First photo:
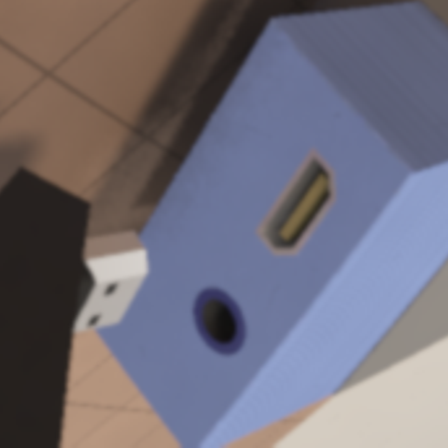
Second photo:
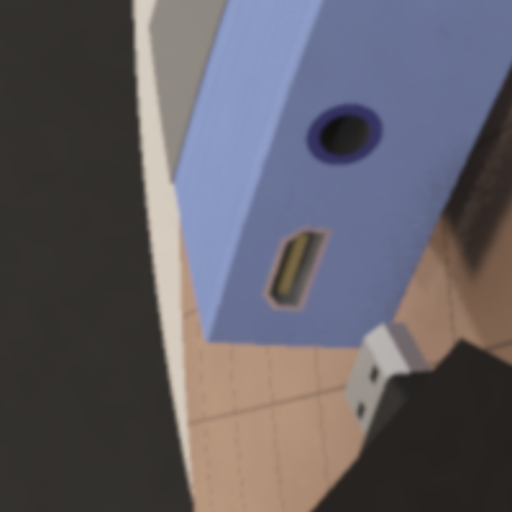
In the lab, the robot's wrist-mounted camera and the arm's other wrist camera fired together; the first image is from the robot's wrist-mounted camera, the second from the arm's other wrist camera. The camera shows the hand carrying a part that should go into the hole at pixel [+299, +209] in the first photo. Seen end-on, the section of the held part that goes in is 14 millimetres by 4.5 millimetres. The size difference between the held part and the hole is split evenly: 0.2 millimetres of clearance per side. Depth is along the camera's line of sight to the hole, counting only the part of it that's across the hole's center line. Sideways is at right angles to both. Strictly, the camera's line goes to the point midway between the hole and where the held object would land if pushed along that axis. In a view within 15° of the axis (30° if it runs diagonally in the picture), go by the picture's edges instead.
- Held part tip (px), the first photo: (124, 282)
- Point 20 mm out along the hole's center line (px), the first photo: (180, 243)
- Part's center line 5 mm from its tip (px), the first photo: (87, 290)
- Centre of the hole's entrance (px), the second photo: (294, 269)
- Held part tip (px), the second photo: (370, 364)
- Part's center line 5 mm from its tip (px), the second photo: (387, 396)
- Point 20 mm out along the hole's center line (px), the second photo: (332, 389)
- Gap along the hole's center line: 22.9 mm
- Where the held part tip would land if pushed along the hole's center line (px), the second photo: (322, 226)
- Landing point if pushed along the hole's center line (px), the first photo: (261, 242)
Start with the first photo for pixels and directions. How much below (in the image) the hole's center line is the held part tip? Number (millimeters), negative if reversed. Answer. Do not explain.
2.6
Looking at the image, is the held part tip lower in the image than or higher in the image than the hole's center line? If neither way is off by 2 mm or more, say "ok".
Lower
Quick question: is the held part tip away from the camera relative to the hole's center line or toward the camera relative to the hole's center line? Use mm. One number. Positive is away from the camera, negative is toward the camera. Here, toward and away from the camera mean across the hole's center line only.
8.1
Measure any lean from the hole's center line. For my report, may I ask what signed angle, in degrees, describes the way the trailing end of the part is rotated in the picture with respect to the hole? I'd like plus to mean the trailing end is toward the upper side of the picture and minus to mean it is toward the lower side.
+3°
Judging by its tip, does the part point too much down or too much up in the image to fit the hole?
down
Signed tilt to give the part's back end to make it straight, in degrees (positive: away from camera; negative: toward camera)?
-6°
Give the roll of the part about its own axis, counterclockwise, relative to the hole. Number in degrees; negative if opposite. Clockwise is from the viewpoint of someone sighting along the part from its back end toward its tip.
0
